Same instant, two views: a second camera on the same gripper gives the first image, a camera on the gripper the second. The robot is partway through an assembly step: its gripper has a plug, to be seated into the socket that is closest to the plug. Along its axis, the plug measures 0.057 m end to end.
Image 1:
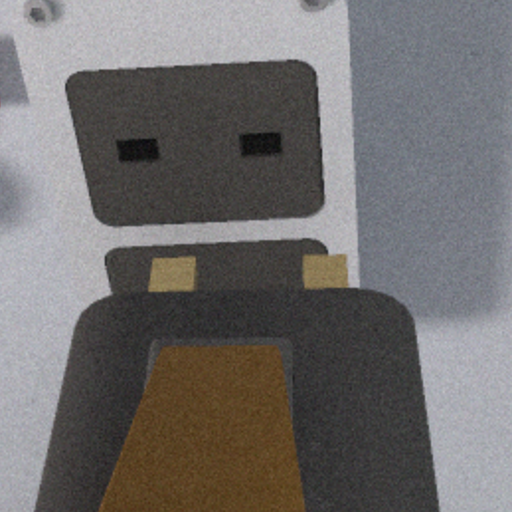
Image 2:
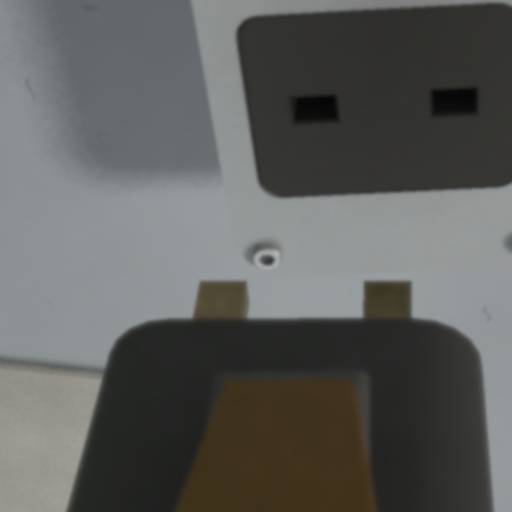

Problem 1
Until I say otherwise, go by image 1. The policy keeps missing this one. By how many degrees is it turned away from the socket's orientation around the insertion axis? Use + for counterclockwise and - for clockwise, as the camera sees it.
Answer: -3°
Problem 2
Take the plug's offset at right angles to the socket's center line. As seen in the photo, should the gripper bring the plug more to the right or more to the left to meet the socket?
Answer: It should bring it more to the left.
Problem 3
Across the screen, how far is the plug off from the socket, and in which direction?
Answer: 9.8 mm to the right
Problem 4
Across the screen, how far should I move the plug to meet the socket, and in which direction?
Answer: 9.8 mm to the left
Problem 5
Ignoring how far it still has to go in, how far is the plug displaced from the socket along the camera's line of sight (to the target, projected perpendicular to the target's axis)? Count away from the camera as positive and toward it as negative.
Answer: -6.8 mm
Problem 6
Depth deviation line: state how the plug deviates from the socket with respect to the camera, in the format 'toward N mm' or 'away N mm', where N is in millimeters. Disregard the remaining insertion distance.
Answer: toward 6.8 mm
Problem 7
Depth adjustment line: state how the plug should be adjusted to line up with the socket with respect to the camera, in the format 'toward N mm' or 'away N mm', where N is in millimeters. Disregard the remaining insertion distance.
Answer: away 6.8 mm
